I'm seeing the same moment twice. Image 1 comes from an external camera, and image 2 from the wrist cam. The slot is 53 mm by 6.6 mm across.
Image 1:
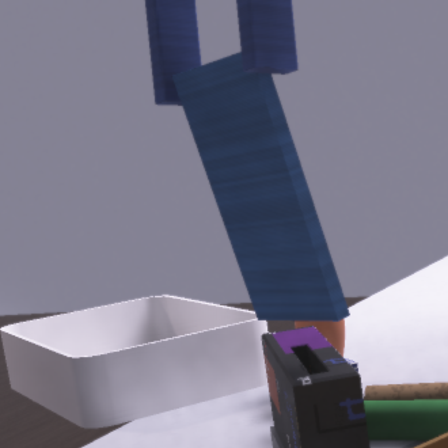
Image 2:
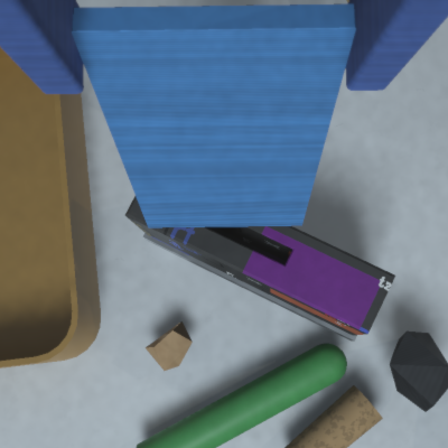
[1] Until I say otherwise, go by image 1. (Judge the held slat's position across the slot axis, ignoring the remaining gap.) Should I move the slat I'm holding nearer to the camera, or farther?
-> I should move it nearer.

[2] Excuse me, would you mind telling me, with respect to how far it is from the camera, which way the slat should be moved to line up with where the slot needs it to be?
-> Nearer the camera

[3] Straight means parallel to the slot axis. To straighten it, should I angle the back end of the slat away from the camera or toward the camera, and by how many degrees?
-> Away from the camera, 3 degrees

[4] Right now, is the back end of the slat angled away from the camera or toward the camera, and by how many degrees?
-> Toward the camera, 3 degrees

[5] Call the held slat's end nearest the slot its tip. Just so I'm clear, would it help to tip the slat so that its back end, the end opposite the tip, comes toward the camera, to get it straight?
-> No

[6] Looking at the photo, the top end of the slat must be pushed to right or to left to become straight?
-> right

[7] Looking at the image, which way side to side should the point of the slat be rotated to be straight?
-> Left
